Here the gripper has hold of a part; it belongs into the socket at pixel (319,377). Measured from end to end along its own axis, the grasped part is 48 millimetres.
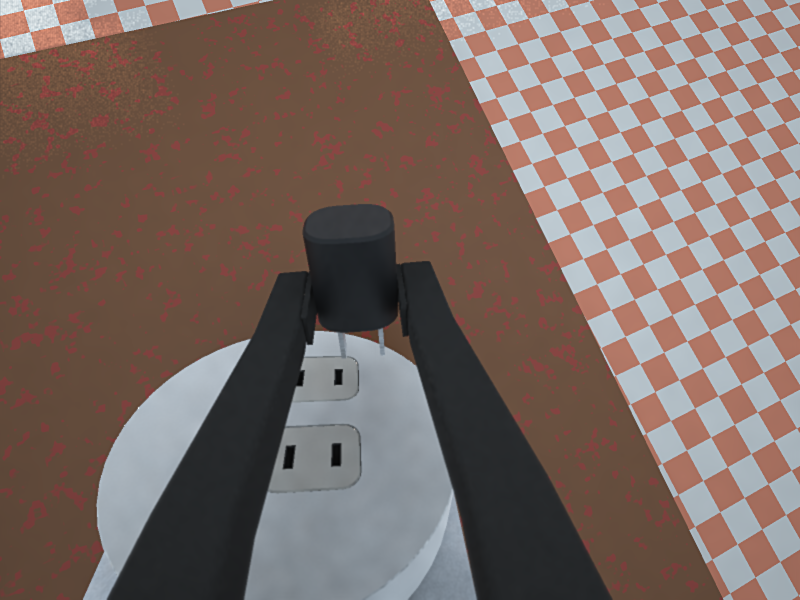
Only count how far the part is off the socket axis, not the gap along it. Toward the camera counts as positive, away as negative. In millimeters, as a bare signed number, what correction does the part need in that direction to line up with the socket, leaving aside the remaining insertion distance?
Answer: 3.8

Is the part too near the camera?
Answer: No

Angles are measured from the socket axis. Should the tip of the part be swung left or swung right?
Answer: It should be swung left.

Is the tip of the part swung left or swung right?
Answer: It's swung right.

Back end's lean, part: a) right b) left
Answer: b

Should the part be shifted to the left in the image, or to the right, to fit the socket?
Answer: It should be shifted to the left.
